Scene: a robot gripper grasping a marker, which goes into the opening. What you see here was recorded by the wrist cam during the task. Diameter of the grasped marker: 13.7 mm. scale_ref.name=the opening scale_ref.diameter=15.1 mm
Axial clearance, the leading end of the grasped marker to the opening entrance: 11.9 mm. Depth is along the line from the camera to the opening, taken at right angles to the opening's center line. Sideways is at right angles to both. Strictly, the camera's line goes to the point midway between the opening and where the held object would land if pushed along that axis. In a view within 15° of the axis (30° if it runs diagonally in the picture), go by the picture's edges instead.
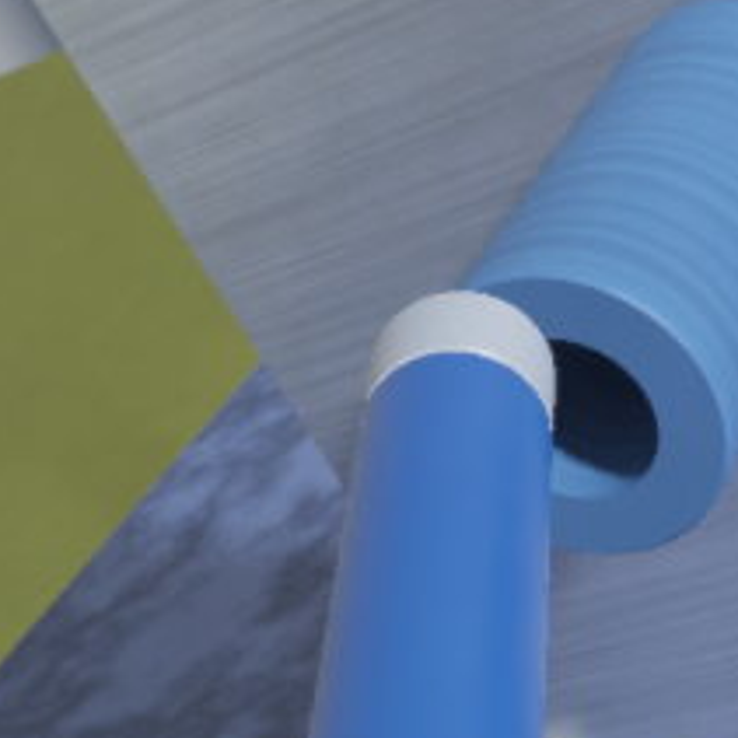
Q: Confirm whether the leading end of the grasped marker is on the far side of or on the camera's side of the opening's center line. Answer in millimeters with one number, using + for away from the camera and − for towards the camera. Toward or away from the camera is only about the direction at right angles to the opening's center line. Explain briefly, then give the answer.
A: Leading end at [462, 371], opening at [568, 419]
Gap along the axis ≈ 11.9 mm
Pushed straight in, it lands at [518, 289]
Its miss has a component of 81.2 px towards the camera
Scale that way ≈ 9.92 px/mm
Offset = 81.2 / 9.92 = 8.2 mm
So: -8.2
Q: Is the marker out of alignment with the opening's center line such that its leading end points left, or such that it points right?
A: left
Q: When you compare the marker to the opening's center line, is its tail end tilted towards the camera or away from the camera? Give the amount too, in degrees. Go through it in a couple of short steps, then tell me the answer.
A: Leading end at [462, 371]
30 mm back along its center line: [443, 562]
If it were straight, that would be at [298, 609]
The difference has a component of 96.1 px towards the camera
At about 10.88 px/mm, that's 96.1 / 10.88 = 8.8 mm
Its tail end leans asin(8.8 / 30) = 17° that way, so its leading end points away from the camera
So: towards, 17 degrees
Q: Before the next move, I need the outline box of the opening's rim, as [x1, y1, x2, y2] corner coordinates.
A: [480, 338, 658, 497]
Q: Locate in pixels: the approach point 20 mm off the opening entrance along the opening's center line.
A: [478, 565]
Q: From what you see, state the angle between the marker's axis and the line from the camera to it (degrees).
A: 25 degrees
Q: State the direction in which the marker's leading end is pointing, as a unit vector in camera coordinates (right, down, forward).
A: [0.00, -0.43, 0.90]
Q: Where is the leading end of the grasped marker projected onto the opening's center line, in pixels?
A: [516, 504]
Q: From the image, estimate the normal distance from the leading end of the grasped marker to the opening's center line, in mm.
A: 12.1 mm
